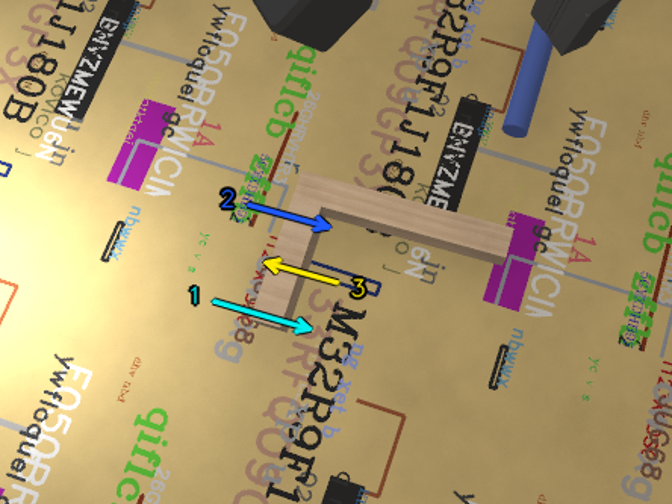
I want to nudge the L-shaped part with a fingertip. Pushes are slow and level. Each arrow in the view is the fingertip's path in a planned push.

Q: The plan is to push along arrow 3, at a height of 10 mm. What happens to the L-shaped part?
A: It slides, and turns clockwise by about 15° (seen from above).
